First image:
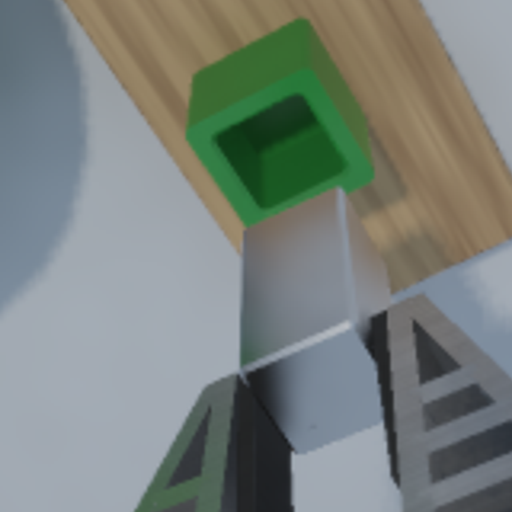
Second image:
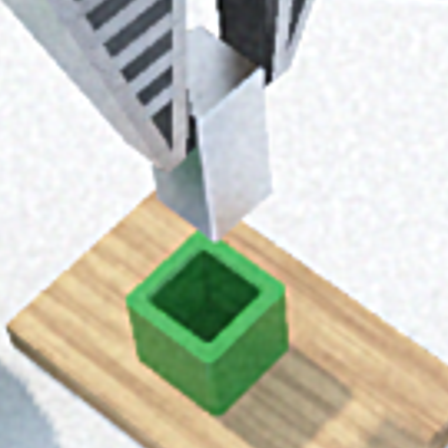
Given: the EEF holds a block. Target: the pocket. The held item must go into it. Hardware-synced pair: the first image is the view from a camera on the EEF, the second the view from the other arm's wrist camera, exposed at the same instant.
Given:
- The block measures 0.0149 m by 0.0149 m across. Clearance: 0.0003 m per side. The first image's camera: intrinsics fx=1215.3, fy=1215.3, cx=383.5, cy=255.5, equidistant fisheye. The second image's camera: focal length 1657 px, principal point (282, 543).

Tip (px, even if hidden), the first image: (315, 248)
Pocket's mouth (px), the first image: (280, 155)
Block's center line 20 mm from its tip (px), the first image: (320, 335)
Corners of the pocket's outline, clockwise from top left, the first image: (211, 139), (300, 93), (348, 171), (262, 214)
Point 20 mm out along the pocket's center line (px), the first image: (283, 223)
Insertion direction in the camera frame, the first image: [-0.09, -0.54, 0.84]
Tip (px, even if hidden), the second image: (215, 196)
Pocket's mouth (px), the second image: (205, 293)
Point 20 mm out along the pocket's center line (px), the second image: (196, 230)
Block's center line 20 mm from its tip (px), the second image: (204, 119)
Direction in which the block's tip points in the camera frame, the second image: [0.05, 0.43, 0.90]
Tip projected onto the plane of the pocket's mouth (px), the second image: (225, 285)
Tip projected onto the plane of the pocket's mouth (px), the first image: (308, 152)

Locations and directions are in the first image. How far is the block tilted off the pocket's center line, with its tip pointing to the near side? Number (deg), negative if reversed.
-1

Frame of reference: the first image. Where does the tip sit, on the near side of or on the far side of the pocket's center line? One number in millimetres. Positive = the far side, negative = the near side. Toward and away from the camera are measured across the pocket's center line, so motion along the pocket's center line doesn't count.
-0.3

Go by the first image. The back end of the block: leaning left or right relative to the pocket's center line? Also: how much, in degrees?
0°
